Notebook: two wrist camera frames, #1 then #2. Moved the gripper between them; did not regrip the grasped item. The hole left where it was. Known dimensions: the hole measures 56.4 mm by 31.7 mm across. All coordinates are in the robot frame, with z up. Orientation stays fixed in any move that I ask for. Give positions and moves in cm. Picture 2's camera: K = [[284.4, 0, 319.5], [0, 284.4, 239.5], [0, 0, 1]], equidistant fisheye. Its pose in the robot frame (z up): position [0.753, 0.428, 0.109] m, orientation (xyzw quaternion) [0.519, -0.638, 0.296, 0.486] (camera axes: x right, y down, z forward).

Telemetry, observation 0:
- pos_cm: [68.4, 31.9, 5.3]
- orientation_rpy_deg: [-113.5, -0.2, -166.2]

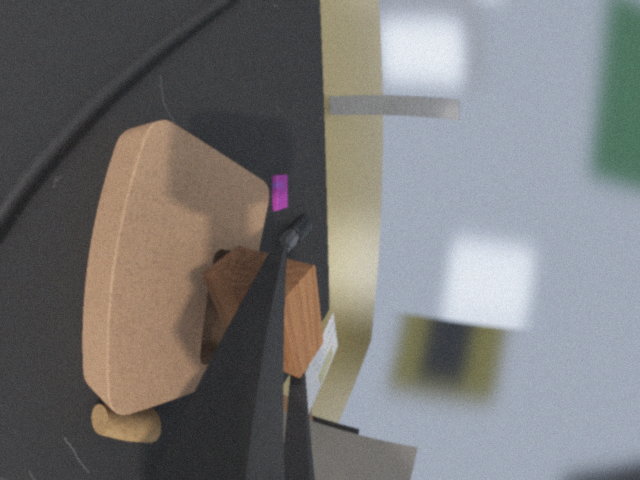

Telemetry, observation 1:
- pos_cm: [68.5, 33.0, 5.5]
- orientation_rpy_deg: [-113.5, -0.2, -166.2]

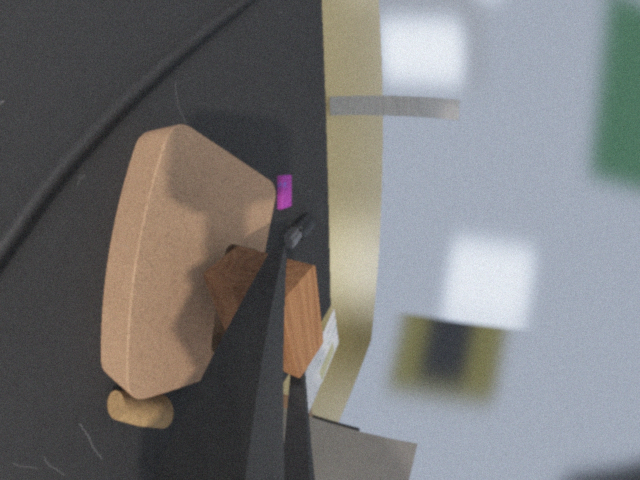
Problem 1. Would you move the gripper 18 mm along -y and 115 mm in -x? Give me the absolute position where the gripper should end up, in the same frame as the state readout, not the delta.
[57.0, 31.2, 5.5]
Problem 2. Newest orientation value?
[-113.5, -0.2, -166.2]
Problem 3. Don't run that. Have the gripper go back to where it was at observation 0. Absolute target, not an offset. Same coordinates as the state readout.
[68.4, 31.9, 5.3]
